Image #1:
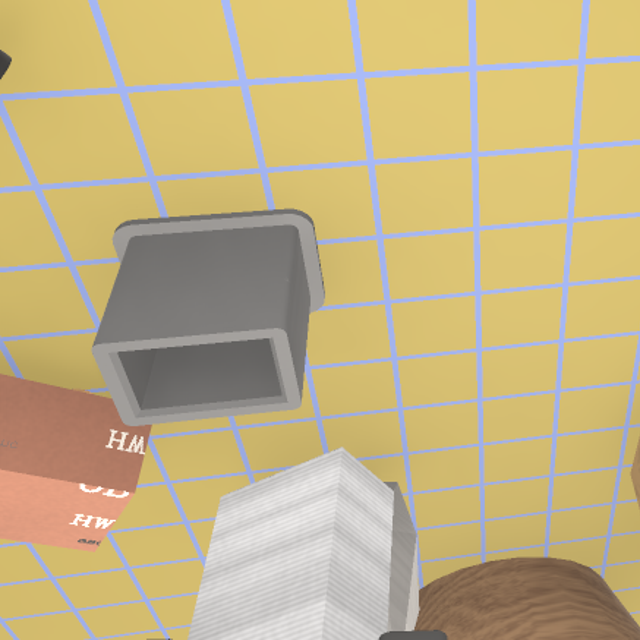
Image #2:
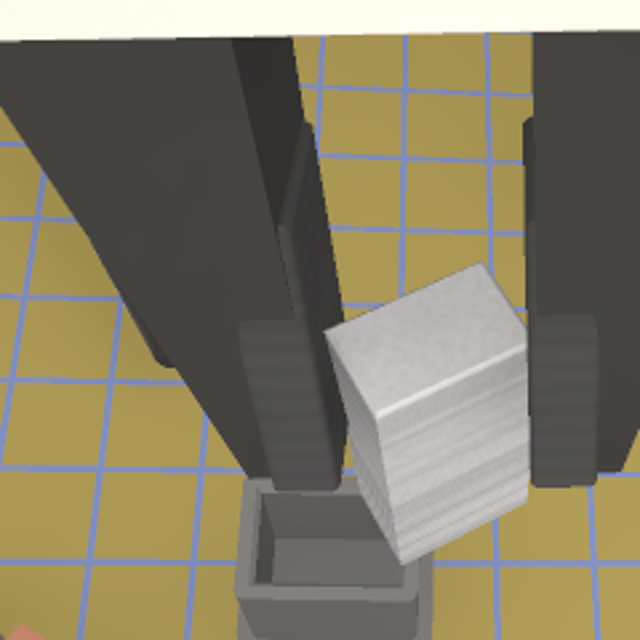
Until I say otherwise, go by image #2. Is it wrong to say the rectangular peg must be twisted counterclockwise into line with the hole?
Yes

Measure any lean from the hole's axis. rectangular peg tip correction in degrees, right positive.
-3

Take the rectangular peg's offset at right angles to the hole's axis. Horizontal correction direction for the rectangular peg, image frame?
left

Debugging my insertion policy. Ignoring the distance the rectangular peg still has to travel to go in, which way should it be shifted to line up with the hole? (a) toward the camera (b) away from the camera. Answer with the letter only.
b

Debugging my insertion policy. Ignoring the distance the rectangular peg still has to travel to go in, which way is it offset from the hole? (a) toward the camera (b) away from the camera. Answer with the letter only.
a

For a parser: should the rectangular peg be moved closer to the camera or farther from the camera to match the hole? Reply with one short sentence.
It should be moved farther from the camera.

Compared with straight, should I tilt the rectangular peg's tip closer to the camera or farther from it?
Farther from the camera.

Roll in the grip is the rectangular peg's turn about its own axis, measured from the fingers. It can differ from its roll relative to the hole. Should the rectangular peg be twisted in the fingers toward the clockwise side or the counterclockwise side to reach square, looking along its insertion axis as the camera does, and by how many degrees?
the clockwise side, 29 degrees

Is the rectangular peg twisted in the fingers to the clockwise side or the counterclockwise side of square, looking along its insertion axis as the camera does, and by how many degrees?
the counterclockwise side, 29 degrees

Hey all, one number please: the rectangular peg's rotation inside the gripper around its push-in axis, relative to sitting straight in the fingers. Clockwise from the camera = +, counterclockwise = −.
-29°
